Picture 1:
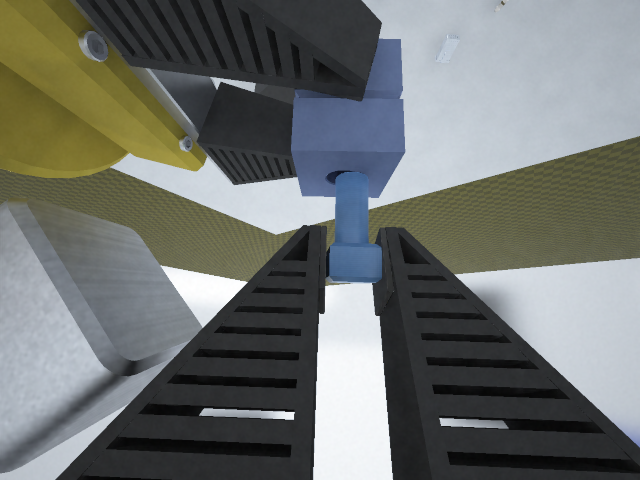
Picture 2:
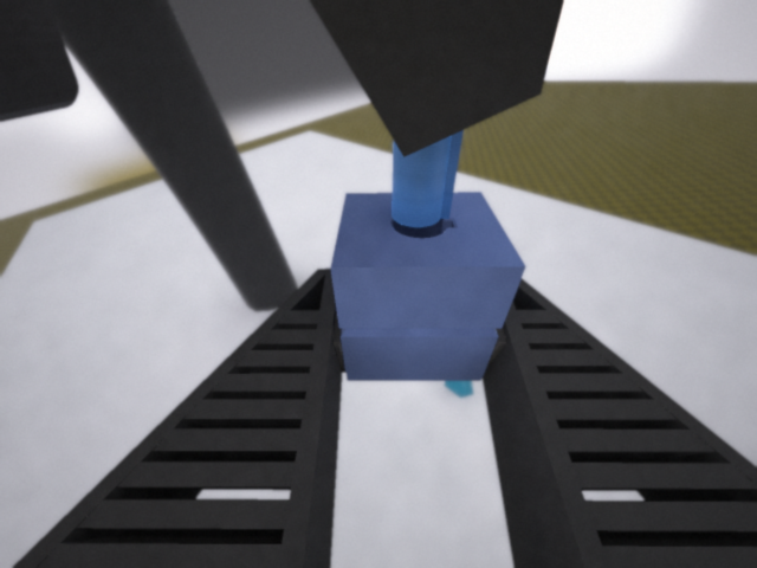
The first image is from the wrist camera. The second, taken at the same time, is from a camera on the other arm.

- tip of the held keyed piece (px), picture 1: [351, 178]
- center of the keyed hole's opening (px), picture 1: [343, 178]
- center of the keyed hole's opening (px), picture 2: [419, 222]
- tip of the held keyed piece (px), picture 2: [415, 215]
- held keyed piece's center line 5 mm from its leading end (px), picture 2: [418, 185]
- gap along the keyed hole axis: 0.2 mm
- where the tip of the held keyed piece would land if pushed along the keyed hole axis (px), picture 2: [415, 216]
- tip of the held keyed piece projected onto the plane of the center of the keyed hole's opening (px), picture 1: [351, 178]

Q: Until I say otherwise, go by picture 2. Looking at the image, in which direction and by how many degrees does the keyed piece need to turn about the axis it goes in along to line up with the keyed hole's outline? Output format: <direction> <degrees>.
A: counterclockwise 4

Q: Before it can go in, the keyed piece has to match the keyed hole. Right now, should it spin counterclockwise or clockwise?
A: counterclockwise

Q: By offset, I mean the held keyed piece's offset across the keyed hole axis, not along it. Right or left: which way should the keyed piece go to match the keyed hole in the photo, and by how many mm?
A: Right, 0.6 mm

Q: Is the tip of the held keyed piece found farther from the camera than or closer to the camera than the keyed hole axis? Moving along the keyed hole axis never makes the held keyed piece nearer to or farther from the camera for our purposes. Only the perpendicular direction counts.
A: farther

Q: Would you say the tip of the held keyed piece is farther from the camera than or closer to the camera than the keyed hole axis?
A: farther
